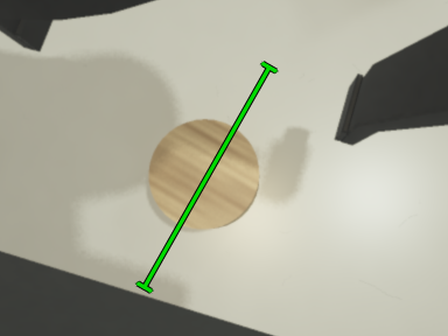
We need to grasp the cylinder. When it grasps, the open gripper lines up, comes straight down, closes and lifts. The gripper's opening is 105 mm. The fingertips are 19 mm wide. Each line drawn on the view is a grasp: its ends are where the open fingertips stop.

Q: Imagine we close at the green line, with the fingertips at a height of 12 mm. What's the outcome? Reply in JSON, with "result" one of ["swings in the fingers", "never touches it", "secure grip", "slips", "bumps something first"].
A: {"result": "secure grip"}
